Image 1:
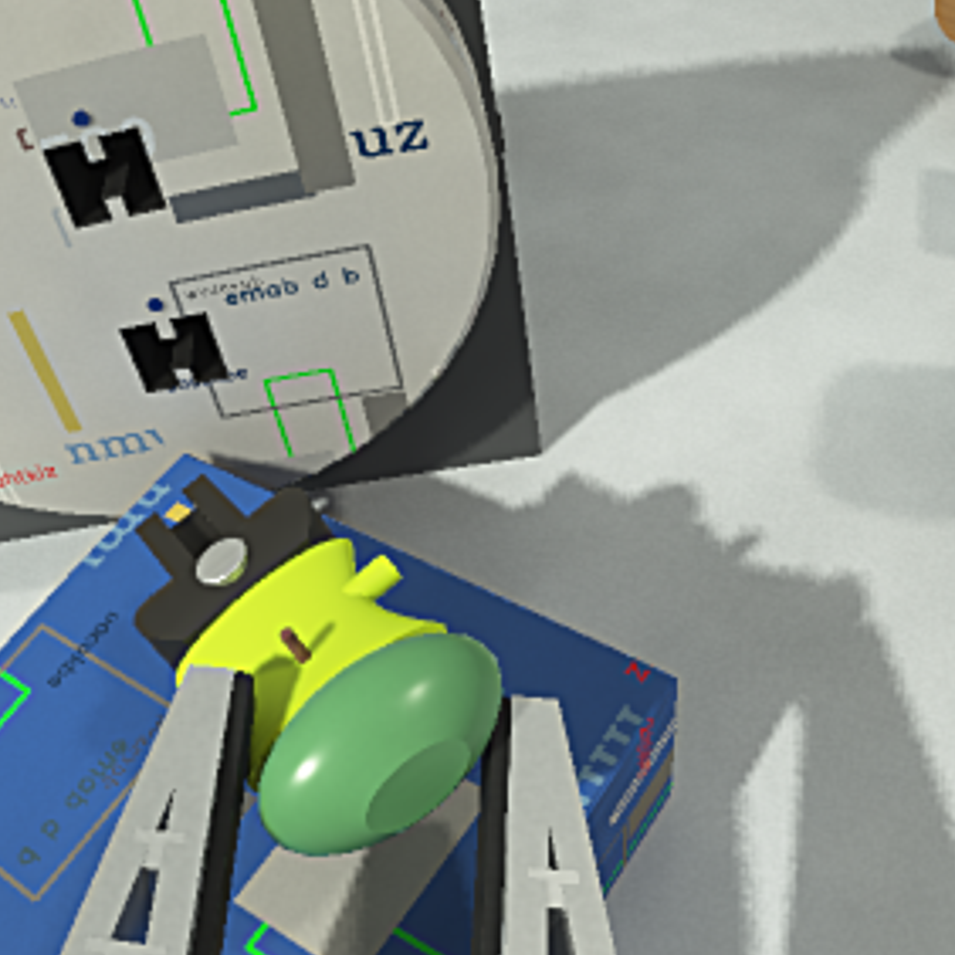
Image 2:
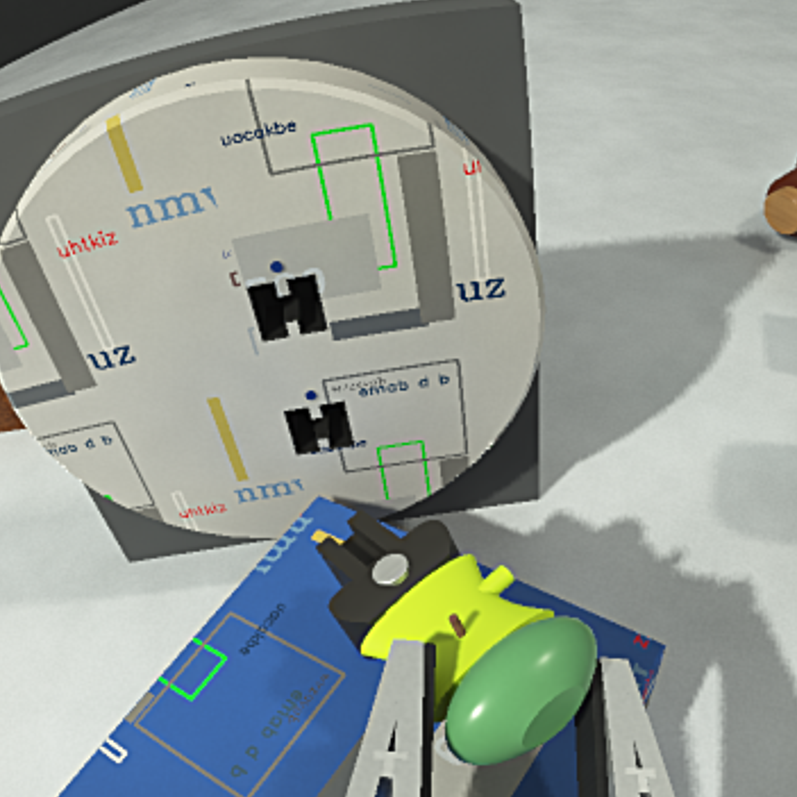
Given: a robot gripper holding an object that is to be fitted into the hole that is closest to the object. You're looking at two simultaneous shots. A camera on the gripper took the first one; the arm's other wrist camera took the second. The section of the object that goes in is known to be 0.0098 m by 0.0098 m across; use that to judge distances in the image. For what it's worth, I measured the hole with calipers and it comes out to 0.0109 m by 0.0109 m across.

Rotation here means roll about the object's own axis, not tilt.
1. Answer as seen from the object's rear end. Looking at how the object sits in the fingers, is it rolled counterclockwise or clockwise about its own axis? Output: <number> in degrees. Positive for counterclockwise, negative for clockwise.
35
